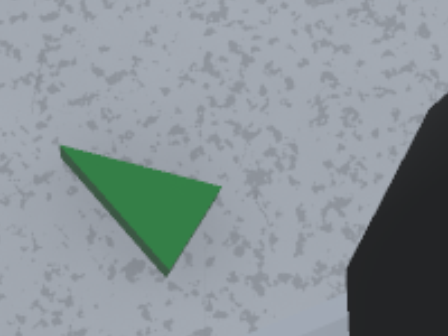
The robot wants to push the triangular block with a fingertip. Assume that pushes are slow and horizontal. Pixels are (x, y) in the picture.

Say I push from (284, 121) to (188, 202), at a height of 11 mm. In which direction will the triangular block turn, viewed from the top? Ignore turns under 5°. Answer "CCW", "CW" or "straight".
CW
